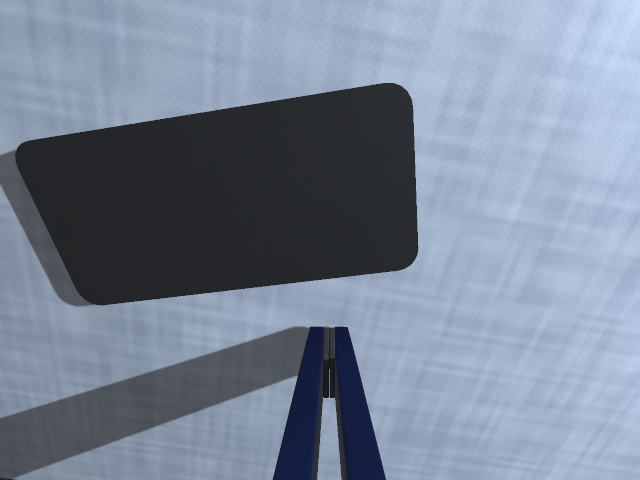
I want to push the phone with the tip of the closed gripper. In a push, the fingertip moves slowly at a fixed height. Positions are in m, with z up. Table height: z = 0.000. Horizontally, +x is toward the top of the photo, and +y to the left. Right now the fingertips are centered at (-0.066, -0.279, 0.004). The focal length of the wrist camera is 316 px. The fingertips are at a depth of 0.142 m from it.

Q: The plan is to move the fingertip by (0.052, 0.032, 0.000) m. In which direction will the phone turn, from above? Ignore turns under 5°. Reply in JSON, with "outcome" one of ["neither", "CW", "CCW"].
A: {"outcome": "neither"}

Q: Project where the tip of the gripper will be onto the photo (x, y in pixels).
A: (248, 237)

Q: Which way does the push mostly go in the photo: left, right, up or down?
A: up

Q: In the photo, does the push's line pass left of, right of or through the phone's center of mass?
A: Through it
